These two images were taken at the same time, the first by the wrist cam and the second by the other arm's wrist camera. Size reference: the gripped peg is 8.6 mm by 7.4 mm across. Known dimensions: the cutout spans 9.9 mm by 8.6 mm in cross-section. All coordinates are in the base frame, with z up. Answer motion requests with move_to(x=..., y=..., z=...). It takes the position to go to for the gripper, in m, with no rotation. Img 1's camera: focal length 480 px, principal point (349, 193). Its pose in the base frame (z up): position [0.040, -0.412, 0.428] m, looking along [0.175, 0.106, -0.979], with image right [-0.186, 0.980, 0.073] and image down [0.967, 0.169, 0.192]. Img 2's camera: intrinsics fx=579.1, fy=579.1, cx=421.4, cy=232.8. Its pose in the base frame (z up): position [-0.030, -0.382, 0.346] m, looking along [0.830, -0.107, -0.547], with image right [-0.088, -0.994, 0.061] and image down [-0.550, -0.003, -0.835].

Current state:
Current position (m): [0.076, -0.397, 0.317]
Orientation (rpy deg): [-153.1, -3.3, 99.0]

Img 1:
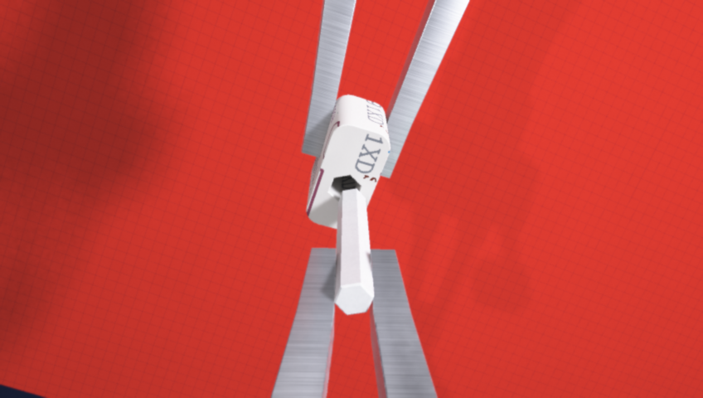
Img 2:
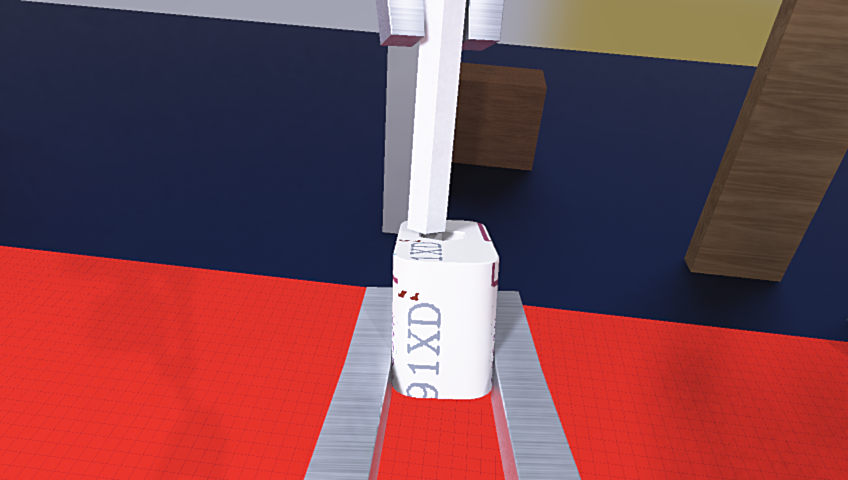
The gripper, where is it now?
[0.076, -0.397, 0.317]

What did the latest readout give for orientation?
[-153.1, -3.3, 99.0]

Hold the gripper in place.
move_to(x=0.076, y=-0.397, z=0.317)

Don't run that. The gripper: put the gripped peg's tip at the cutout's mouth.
move_to(x=0.073, y=-0.400, z=0.317)
